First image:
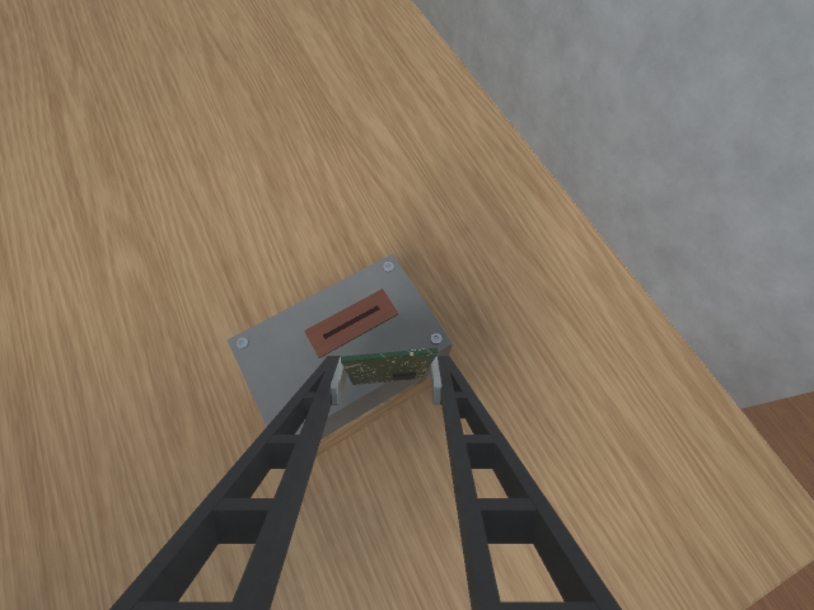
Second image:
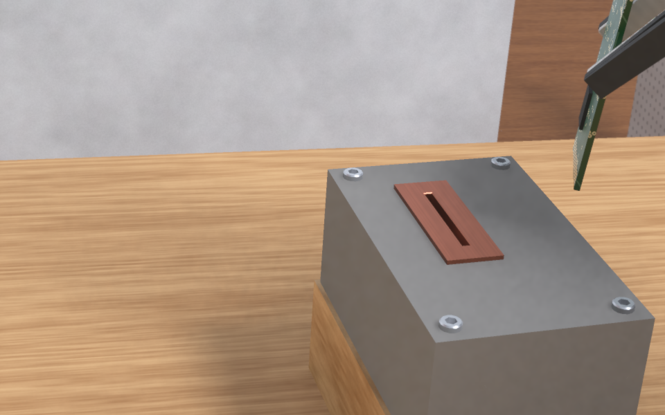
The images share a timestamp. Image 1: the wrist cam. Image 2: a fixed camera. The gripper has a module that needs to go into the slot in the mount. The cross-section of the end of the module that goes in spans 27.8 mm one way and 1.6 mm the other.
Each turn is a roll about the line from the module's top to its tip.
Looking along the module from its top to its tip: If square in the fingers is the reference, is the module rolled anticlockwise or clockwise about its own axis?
Anticlockwise

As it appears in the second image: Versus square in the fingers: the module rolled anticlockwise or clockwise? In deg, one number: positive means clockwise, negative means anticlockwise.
-6

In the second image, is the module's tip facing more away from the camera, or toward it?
Away

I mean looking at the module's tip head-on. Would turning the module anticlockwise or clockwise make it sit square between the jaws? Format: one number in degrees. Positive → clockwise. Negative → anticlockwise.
-6
